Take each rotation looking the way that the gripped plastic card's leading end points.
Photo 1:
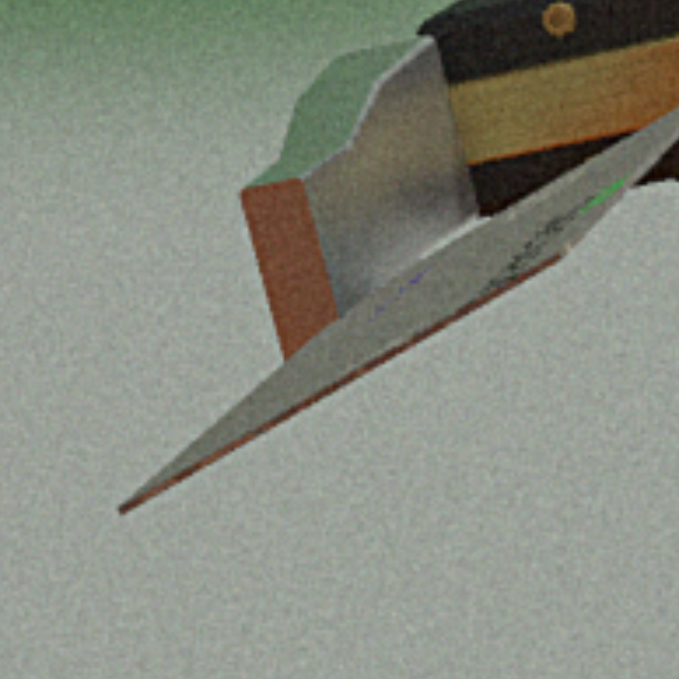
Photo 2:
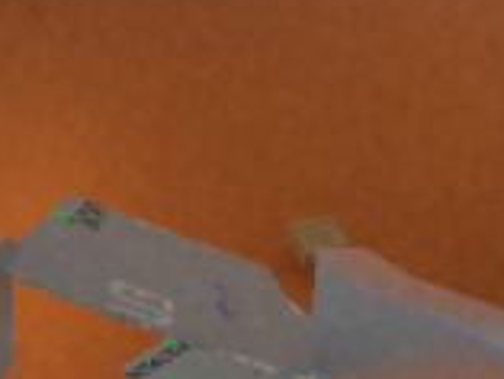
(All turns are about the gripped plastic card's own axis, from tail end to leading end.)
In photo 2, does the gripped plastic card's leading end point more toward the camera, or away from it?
Away

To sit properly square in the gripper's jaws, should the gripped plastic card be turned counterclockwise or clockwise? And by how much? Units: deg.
Counterclockwise, 18°

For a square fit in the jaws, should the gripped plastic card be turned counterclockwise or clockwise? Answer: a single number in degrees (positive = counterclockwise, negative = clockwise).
18
